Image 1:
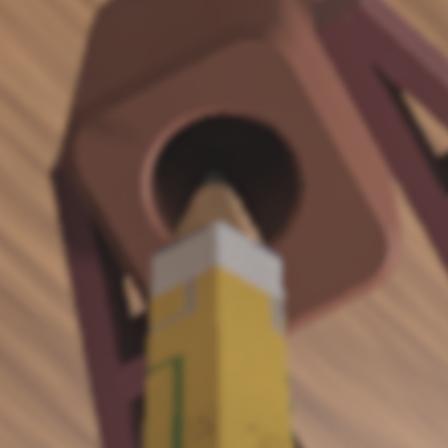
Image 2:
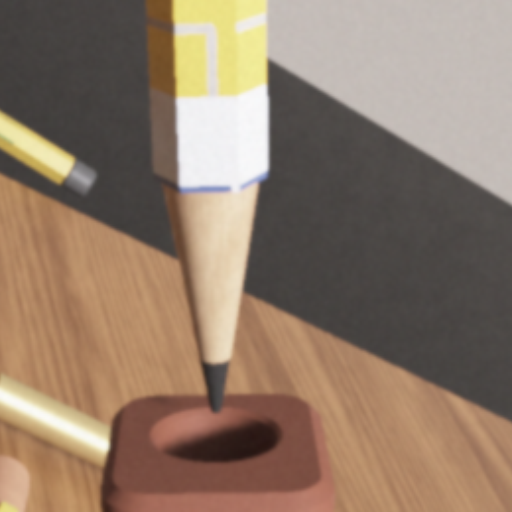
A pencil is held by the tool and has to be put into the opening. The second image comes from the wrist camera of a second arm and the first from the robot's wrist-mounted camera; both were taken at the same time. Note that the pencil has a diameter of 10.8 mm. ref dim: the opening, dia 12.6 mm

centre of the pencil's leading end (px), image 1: [214, 177]
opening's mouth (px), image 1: [223, 186]
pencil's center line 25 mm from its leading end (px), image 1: [215, 289]
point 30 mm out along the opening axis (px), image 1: [219, 302]
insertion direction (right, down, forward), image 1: [0.00, -0.26, 0.97]
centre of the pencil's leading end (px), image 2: [216, 411]
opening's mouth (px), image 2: [216, 433]
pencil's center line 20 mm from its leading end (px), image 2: [211, 226]
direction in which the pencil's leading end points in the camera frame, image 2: [0.02, 0.91, 0.41]
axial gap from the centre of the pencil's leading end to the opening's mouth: 1.9 mm
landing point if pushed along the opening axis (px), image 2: [216, 427]
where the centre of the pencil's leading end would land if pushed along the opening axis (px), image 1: [215, 171]

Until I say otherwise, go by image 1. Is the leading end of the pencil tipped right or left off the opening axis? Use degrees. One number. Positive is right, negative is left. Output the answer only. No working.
-1

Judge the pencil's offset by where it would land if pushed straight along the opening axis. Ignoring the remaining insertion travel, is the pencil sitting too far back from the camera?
No.

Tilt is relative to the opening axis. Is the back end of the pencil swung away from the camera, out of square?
Yes

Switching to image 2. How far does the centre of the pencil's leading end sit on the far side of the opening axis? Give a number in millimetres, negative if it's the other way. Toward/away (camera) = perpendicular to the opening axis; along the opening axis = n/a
1.5
